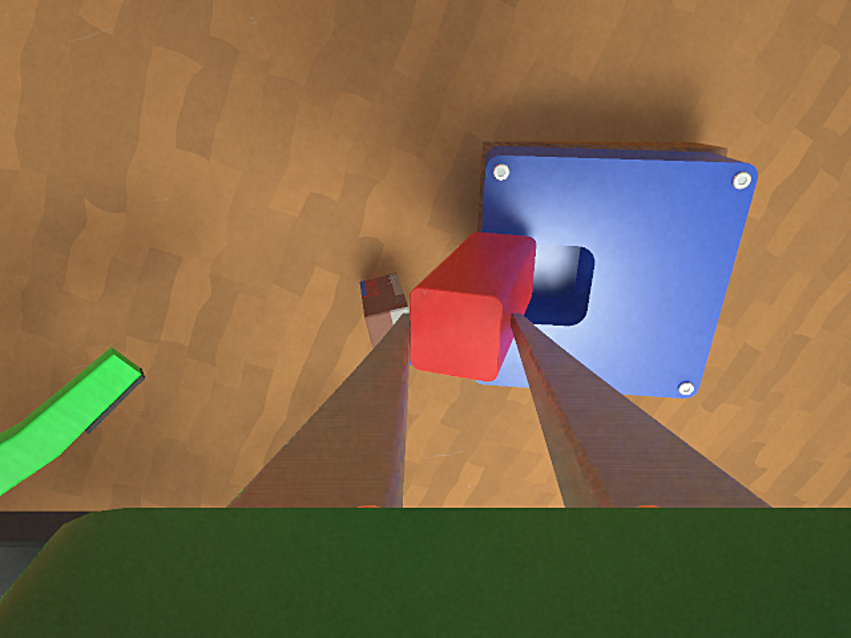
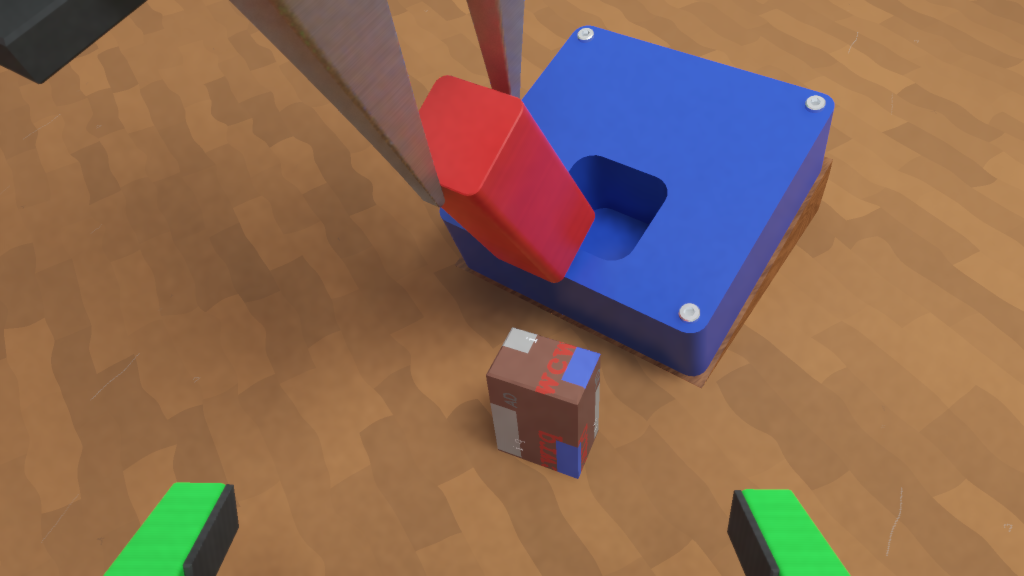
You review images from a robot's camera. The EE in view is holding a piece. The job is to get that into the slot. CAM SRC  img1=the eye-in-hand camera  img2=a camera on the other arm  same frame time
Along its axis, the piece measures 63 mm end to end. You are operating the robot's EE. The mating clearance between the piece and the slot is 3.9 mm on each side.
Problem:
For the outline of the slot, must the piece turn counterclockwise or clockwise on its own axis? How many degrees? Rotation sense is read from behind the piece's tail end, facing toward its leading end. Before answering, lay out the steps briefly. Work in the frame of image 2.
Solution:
Across its leading end, its midline runs from (524, 270) to (563, 197)
Matched to the slot, that would run from (523, 270) to (563, 198)
So it's rolled about 1° counterclockwise
Final answer: Clockwise, 1°

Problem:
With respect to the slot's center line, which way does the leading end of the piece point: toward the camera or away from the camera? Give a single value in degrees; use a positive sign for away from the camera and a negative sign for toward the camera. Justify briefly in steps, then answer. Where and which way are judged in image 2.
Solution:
Leading end at (543, 233)
50 mm back along its center line: (478, 158)
If it were straight, that would be at (505, 121)
The difference has a component of 24.2 px toward the camera
At about 3.16 px/mm, that's 24.2 / 3.16 = 7.7 mm
Its tail end leans asin(7.7 / 50) = 9° that way, so its leading end points away from the camera
Final answer: 9

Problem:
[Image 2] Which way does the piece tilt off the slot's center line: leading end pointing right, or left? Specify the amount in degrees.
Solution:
Right, 10°

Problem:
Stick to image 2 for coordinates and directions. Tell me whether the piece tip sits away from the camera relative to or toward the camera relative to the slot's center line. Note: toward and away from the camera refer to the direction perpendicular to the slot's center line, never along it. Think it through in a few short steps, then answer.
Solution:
Image 2: leading end at (543, 233), slot at (602, 205)
Image 1: leading end at (500, 266), slot at (547, 286)
Let g be the gap along the axis, d the offset away from image 2's camera, and s the offset to the right in image 2
s ≈ -19.0 mm
In image 2 it looks -4.5 mm out along the axis: 0.58 g + 0.81 d + 0.06 s = -4.5
In image 1 it looks -14.0 mm across the axis (right is positive): 0.93 d + 0.37 s = -14.0
Solving: g = 4.7 mm, d = -7.5 mm
Final answer: Toward
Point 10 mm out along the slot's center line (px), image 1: (550, 295)
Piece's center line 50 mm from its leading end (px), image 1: (465, 317)
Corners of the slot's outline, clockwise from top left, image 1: (508, 243), (597, 247), (584, 327), (501, 322)
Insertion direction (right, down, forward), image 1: [0.10, -0.41, 0.91]
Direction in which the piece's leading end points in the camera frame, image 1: [0.32, -0.38, 0.87]
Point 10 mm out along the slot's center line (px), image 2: (597, 186)
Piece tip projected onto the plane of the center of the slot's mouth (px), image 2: (546, 242)
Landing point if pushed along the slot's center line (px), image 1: (500, 262)

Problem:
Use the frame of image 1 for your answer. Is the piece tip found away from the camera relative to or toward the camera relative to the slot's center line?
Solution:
Toward

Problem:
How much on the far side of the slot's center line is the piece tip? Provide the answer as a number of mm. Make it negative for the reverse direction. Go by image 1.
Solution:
-13.3
